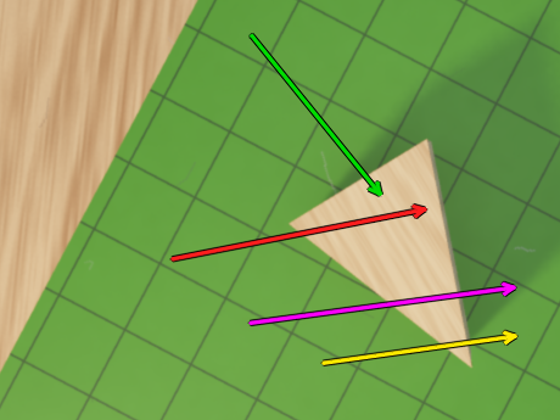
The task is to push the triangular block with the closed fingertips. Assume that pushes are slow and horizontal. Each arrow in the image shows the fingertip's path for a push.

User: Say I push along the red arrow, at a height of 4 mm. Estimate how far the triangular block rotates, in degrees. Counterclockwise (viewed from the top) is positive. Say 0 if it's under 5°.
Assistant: -41
